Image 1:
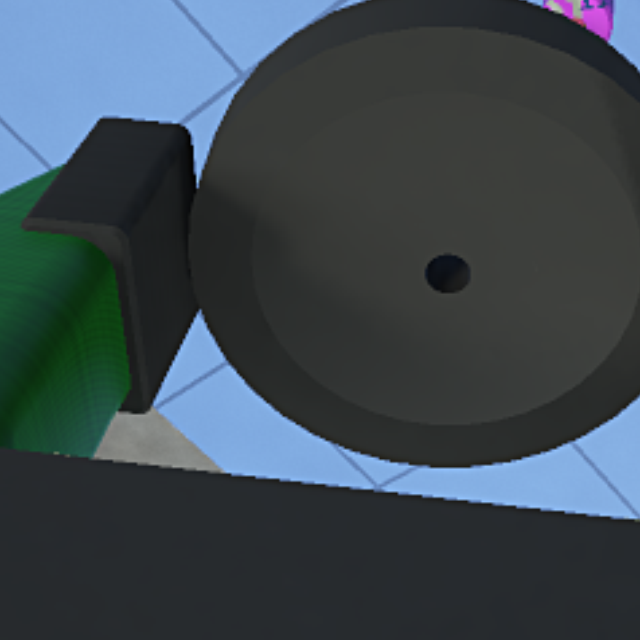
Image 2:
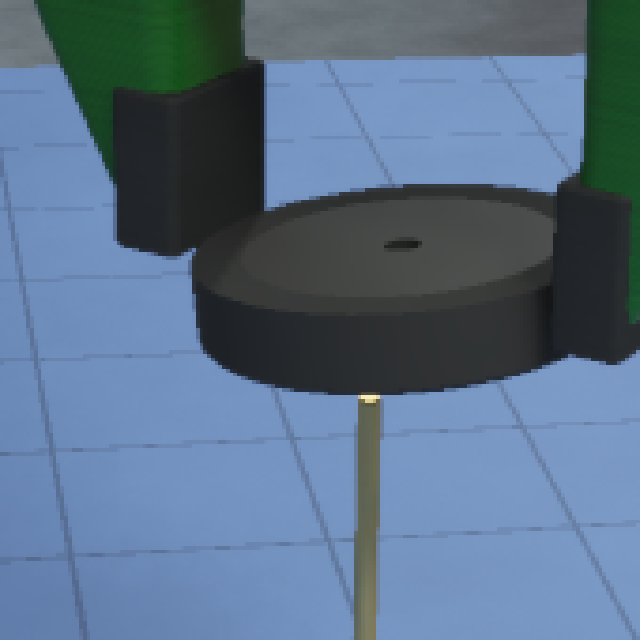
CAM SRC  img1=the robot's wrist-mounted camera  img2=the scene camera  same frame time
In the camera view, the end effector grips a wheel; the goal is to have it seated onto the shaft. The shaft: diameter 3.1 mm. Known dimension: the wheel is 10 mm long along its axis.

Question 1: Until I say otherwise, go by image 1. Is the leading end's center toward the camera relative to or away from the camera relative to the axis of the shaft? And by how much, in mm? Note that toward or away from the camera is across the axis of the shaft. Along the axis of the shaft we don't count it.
7.1 mm toward
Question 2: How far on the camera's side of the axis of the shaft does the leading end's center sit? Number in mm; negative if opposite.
7.1
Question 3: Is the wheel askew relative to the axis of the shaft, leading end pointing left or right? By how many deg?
6.3 degrees left
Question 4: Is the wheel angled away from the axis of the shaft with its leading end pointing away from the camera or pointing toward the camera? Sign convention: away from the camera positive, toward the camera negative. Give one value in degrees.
1.3
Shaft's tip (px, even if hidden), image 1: [550, 227]
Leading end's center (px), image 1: [449, 223]
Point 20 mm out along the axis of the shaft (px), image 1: [537, 328]
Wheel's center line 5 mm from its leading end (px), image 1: [448, 248]
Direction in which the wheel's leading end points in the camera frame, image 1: [-0.02, -0.62, 0.79]
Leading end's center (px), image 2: [409, 323]
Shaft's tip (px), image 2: [369, 396]
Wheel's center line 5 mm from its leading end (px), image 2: [405, 283]
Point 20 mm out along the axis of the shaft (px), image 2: [372, 244]
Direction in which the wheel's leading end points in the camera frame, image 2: [0.05, 0.93, 0.37]
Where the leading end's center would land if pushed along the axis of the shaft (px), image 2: [406, 437]
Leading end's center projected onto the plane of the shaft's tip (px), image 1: [466, 155]
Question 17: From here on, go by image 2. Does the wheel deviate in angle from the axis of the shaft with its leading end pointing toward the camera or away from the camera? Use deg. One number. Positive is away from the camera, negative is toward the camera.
-2.6
